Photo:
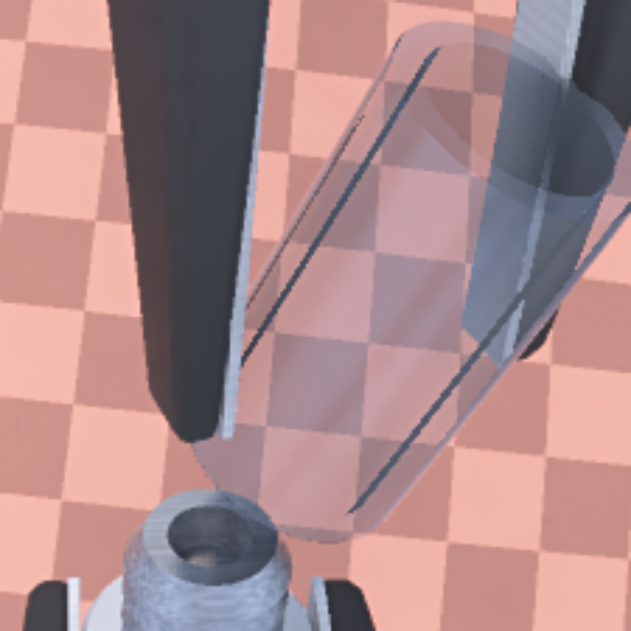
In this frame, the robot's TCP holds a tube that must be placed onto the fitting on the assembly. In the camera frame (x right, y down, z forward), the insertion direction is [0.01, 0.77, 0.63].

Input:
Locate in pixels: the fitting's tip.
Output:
(210, 535)
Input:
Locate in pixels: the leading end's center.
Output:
(293, 445)
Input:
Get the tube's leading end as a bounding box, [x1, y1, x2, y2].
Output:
[183, 353, 398, 544]
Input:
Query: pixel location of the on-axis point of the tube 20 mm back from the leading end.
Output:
(408, 281)
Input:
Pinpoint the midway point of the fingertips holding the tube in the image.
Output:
(353, 379)
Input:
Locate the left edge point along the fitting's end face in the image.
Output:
(143, 528)
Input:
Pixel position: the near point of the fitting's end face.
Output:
(203, 585)
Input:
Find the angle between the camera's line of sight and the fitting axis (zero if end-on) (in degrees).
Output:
44°
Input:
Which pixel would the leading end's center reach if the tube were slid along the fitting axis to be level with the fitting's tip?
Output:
(284, 515)
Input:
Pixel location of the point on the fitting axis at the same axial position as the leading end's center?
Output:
(216, 464)
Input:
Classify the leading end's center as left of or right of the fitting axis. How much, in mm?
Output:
right, 6.0 mm
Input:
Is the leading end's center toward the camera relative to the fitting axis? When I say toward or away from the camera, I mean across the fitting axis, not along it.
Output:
no
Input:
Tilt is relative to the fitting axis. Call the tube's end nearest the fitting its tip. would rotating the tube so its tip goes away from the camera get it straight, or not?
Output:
no
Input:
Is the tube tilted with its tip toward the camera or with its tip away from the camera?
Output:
It's tilted 5° with its tip away from the camera.
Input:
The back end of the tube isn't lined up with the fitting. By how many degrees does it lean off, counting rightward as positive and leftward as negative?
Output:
+20°
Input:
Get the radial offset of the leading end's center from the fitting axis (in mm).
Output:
6.9 mm
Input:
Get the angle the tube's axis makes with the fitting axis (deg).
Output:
21°
